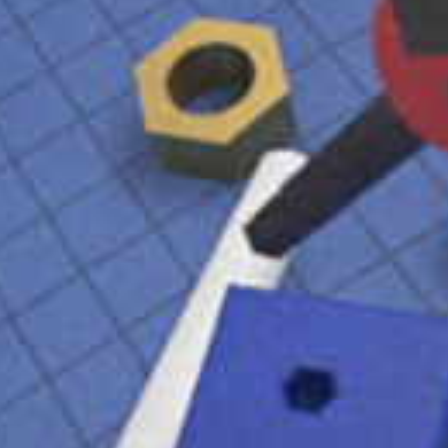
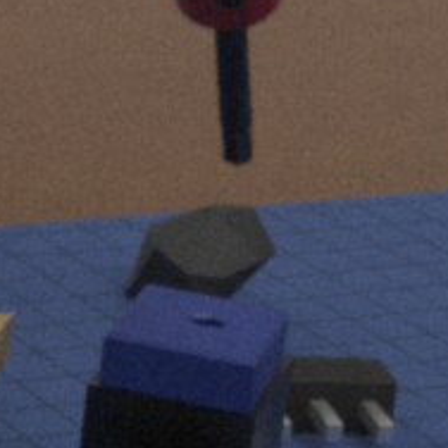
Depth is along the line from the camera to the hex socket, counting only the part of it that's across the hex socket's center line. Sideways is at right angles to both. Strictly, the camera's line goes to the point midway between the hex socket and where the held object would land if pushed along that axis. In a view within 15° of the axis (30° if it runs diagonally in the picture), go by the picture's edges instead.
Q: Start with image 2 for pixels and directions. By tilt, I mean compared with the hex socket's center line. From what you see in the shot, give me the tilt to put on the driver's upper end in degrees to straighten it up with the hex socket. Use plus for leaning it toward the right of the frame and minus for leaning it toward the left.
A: 7°

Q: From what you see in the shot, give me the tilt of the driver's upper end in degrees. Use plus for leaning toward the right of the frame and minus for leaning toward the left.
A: -7°

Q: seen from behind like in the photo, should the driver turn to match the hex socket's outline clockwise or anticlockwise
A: clockwise

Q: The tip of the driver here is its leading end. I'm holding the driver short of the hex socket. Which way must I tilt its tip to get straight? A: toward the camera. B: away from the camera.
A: A

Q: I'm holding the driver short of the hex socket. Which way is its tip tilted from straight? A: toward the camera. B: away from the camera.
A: B

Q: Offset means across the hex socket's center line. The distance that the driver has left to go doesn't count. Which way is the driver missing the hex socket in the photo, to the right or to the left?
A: It's missing it to the right.

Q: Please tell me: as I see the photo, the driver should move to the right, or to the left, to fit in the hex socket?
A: To the left
